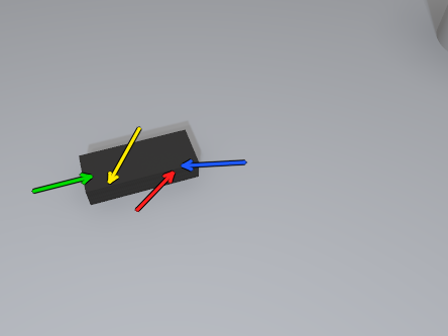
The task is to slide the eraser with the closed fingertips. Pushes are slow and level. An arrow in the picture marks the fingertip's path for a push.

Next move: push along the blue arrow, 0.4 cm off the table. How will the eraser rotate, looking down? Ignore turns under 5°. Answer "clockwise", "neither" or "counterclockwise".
neither
